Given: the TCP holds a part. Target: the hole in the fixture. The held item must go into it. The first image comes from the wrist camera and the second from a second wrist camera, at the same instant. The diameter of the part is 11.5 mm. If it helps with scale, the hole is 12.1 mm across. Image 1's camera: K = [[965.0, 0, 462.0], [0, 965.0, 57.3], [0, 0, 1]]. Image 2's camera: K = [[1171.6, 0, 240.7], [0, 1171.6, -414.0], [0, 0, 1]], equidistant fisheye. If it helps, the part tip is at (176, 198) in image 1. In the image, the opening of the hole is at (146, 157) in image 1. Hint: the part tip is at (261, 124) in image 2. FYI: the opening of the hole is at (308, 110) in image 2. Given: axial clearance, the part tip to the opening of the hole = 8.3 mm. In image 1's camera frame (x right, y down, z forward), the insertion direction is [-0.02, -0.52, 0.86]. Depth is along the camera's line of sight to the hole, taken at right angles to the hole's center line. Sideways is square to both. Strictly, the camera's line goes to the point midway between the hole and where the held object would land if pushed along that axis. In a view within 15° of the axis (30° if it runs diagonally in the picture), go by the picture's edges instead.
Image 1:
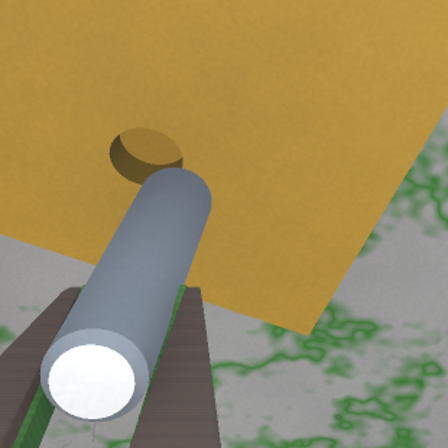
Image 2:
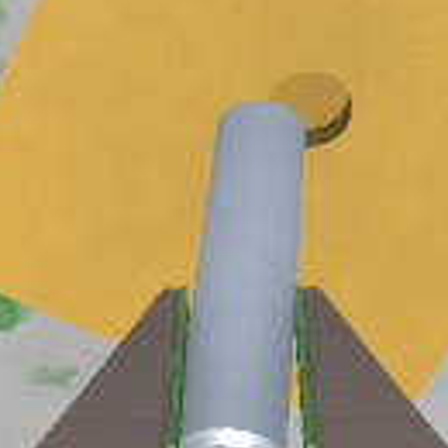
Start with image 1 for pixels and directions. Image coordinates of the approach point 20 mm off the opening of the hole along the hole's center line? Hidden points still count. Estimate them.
(112, 238)

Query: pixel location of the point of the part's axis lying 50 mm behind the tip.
(98, 368)

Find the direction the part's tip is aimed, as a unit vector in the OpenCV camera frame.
[-0.11, -0.24, 0.96]

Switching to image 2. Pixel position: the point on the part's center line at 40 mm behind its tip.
(237, 369)

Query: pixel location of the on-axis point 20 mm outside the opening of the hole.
(317, 177)

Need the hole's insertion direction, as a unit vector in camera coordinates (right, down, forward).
[0.00, 0.00, 1.00]

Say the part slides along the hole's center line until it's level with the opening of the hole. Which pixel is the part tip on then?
(260, 99)

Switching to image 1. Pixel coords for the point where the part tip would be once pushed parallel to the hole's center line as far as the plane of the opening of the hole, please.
(187, 166)

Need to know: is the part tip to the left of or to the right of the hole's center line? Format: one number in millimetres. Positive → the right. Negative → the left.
7

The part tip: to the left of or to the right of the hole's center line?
Right

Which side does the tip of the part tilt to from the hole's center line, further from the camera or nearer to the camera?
Further

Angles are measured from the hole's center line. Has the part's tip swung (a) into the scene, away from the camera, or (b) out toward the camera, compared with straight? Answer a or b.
a

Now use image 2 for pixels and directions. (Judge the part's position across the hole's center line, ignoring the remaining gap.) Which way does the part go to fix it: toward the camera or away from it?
Away from the camera, 2 mm.

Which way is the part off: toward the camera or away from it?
Toward the camera, 2 mm.
